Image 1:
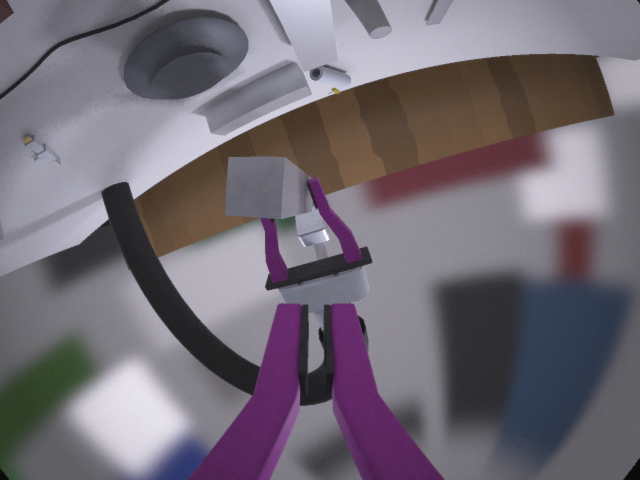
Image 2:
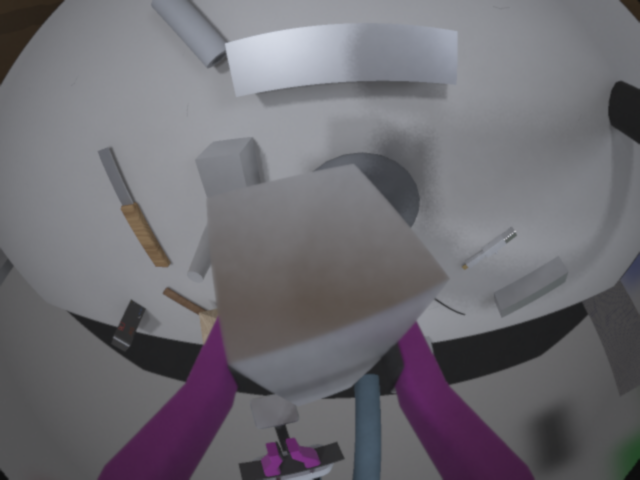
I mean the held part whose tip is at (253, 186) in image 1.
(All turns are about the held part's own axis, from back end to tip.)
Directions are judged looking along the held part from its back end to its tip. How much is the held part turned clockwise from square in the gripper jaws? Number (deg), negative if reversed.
-20.9
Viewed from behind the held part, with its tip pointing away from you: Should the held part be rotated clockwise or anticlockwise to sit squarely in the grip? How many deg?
20.9° clockwise
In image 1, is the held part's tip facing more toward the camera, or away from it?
toward
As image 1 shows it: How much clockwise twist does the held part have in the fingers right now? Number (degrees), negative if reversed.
20.9
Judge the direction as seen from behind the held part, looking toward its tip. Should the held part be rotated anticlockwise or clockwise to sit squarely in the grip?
clockwise
